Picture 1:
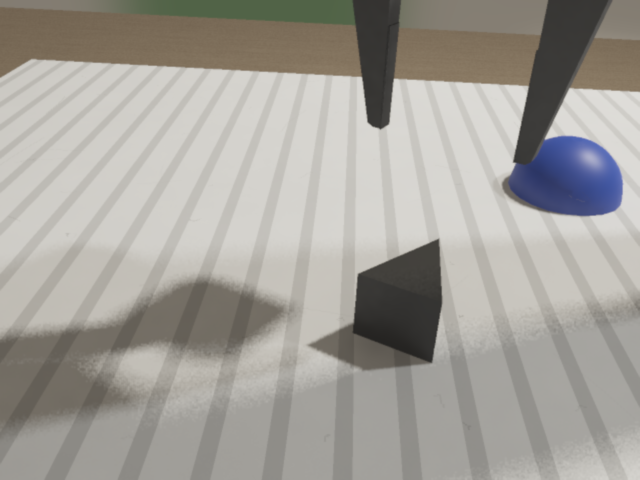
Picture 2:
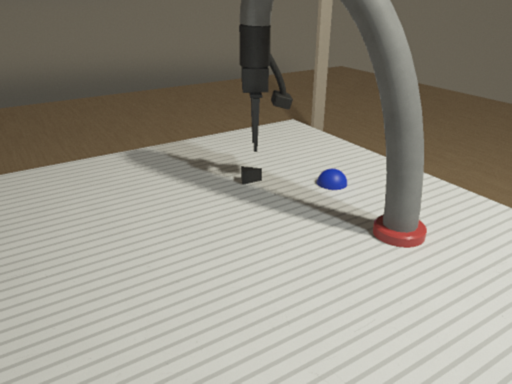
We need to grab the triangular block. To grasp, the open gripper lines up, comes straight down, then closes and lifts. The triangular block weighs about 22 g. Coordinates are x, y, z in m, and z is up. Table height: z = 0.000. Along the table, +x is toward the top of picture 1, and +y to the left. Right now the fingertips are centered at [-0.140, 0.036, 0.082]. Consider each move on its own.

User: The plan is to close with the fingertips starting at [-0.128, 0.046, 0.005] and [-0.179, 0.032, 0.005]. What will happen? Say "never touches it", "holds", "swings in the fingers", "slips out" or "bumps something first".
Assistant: holds

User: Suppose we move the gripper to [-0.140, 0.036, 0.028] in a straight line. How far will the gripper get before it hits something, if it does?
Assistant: All the way

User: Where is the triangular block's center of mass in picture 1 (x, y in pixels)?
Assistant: [409, 299]

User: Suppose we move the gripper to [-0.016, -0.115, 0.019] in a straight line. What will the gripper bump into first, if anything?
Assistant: The dome

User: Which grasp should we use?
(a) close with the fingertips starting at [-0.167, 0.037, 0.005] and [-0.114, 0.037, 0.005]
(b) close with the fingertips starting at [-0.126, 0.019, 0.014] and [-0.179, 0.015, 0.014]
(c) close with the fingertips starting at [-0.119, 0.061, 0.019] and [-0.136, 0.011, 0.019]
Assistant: (c)

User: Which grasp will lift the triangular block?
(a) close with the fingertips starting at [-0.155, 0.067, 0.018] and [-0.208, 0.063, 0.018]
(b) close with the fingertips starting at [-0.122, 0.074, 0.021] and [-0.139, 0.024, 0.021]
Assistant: (b)

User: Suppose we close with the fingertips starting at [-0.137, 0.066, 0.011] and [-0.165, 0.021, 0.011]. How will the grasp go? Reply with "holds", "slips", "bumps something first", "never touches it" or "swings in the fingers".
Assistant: holds

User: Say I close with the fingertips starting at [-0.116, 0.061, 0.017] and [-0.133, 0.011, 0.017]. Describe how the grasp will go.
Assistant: It's held firmly, and lifts cleanly.
